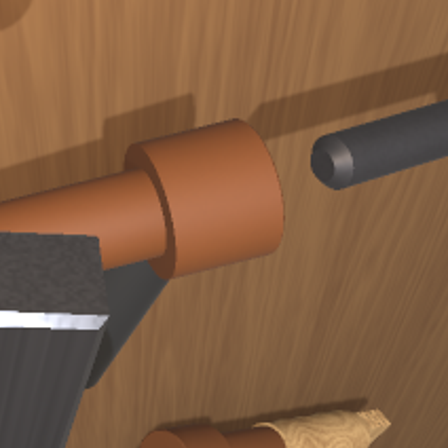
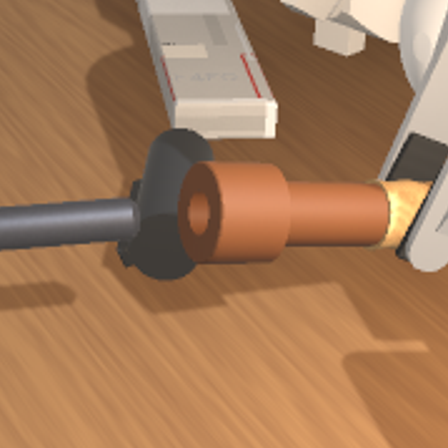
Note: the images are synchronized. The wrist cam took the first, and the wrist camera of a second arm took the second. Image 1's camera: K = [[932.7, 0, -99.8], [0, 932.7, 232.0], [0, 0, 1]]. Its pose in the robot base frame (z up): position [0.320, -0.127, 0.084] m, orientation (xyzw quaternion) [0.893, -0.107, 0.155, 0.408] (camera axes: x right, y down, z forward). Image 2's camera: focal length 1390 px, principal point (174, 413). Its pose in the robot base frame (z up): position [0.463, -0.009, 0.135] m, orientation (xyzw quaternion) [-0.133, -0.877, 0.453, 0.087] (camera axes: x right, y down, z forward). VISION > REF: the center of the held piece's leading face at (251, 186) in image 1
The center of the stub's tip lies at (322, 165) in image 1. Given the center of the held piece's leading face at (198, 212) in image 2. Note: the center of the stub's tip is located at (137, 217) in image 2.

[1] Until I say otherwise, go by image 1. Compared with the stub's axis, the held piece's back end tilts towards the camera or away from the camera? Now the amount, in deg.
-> 13° away
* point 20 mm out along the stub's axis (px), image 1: (191, 204)
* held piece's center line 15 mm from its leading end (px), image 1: (138, 214)
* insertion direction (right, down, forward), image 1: [0.93, -0.26, 0.25]
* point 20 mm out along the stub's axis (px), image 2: (247, 208)
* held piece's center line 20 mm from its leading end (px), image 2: (296, 213)
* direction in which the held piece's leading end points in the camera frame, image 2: [-0.90, 0.05, -0.43]
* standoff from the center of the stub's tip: 11 mm
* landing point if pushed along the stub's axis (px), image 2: (137, 217)
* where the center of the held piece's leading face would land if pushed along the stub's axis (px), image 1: (322, 165)
